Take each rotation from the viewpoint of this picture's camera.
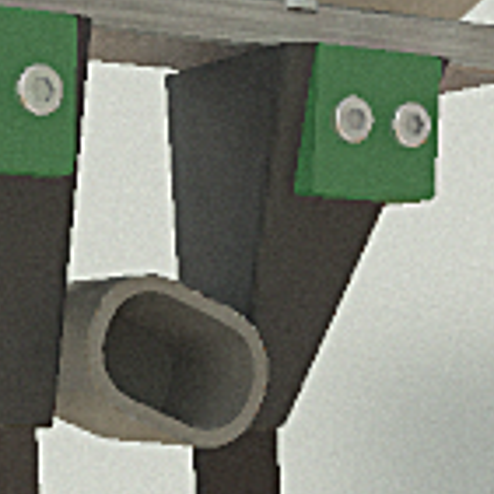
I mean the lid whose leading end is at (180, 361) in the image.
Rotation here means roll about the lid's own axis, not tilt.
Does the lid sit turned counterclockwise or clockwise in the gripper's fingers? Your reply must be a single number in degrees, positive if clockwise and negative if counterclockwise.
22
